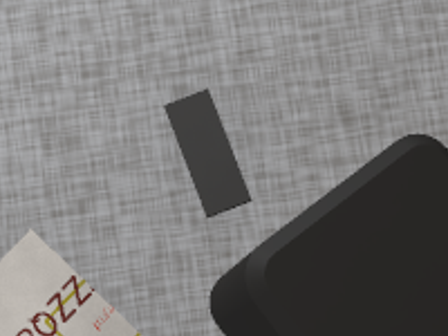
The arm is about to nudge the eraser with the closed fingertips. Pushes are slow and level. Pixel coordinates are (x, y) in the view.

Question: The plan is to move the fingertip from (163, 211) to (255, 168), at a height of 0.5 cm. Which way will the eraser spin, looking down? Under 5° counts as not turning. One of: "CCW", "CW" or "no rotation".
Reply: CCW
